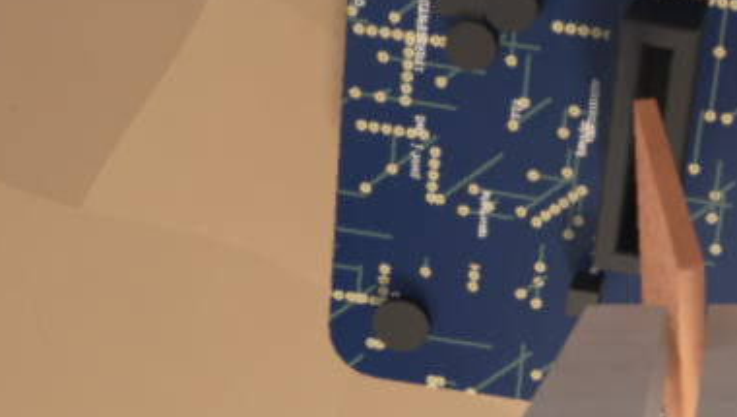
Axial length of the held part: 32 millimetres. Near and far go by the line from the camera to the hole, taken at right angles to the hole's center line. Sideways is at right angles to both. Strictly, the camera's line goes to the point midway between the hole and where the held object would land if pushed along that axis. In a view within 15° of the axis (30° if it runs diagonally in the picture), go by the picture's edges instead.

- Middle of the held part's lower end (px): (648, 202)
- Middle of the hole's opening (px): (643, 152)
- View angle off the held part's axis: 30°
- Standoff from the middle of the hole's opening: 9.0 mm
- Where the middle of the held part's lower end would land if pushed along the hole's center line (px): (659, 169)
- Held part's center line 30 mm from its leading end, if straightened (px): (596, 352)

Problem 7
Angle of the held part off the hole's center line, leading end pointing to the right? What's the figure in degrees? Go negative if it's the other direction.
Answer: -16

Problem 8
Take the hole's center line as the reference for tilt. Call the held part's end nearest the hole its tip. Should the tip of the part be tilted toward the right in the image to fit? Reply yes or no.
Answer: yes

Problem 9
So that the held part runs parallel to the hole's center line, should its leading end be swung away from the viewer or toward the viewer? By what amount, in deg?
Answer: 0°

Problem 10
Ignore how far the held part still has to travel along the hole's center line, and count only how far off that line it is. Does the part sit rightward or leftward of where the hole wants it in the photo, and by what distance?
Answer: Rightward, 2.4 mm

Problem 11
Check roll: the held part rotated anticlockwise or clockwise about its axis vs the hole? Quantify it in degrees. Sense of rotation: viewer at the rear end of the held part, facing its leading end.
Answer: Anticlockwise, 9°

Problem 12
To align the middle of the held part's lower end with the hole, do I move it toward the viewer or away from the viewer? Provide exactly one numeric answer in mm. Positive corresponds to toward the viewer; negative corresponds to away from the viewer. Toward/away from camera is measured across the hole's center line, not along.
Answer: 1.2

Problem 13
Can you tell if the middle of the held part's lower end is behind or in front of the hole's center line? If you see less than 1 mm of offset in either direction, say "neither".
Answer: Behind
